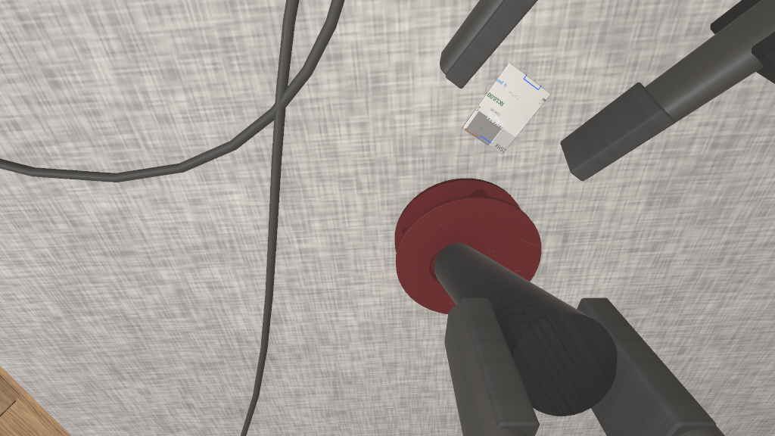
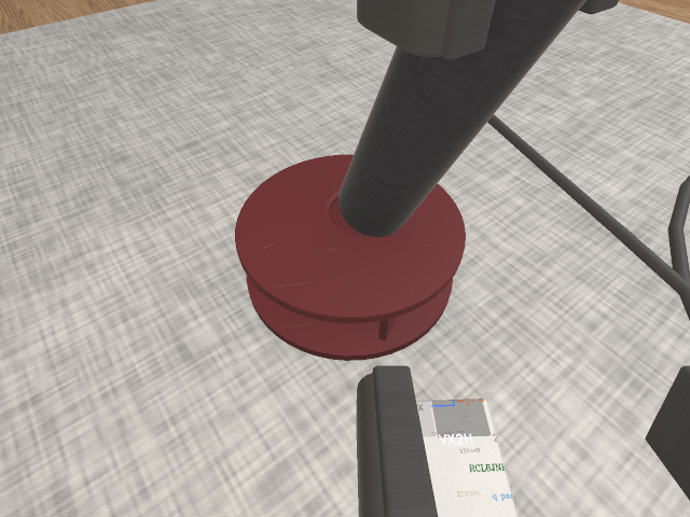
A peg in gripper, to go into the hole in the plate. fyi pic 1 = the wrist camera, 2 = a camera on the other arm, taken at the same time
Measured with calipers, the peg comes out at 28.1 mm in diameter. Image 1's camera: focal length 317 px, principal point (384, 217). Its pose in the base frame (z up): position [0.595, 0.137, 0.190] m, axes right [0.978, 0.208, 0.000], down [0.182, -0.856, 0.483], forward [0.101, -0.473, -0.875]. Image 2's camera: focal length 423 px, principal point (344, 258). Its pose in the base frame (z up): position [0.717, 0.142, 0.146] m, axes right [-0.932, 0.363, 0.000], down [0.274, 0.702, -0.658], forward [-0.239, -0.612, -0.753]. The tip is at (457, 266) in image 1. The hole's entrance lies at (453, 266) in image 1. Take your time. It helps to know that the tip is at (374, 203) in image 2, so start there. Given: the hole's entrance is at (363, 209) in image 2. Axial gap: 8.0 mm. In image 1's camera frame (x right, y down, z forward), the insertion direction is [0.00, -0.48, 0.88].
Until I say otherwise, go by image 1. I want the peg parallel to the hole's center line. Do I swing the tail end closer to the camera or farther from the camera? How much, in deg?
farther, 22°
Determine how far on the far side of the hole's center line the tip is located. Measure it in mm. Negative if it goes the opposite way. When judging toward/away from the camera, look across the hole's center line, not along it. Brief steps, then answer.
Image 1: tip at (457, 266), hole at (453, 266)
Image 2: tip at (374, 203), hole at (363, 209)
Let g be the gap along the axis, d the offset away from image 1's camera, and s the offset to the right in image 1
s ≈ 2.1 mm
In image 1 it looks 0.4 mm out along the axis: 0.63 g + 0.77 d - 0.01 s = 0.4
In image 2 it looks 3.9 mm across the axis (right is positive): -0.83 d - 0.55 s = 3.9
Solving: g = 8.1 mm, d = -6.1 mm
Answer: -6.1
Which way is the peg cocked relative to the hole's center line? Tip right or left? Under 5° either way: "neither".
left
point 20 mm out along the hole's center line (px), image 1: (460, 288)
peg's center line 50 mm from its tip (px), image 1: (486, 293)
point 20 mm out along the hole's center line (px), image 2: (365, 169)
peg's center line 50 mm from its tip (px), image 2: (421, 121)
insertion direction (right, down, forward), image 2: [0.00, 0.66, 0.75]
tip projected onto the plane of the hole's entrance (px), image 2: (372, 218)
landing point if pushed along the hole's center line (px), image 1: (454, 258)
